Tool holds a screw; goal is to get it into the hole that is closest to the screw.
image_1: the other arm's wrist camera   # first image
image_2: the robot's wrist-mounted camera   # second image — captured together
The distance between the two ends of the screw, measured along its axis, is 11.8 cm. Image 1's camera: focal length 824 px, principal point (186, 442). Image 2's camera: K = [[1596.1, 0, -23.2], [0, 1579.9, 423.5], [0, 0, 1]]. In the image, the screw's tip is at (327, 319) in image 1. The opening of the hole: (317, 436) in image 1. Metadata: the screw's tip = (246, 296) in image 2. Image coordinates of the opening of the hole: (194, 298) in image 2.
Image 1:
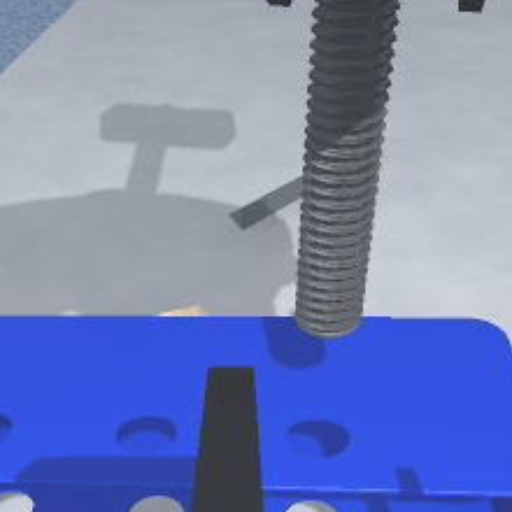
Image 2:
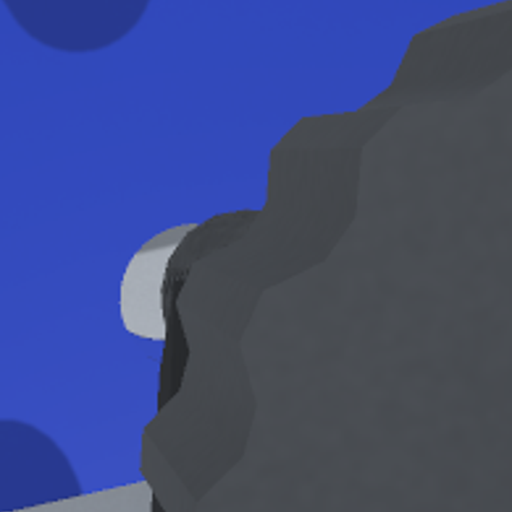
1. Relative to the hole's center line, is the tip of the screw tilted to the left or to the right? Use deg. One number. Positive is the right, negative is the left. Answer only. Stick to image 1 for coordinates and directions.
-1

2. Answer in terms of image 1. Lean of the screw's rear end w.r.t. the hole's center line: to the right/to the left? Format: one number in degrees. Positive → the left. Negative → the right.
-1

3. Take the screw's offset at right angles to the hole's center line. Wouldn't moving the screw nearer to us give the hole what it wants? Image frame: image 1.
Yes

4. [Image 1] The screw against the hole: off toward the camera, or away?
away
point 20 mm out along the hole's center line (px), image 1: (321, 387)
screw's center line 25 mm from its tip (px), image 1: (334, 243)
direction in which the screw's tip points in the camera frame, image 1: [0.04, 0.74, 0.67]
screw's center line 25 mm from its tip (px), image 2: (294, 318)
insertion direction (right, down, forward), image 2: [0.00, -0.16, 0.99]
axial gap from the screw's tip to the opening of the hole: 42.5 mm
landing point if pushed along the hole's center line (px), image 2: (195, 270)
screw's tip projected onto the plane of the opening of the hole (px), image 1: (320, 428)

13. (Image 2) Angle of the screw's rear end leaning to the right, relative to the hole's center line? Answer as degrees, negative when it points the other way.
1

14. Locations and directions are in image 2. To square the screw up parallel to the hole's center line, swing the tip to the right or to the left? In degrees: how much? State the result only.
1° right
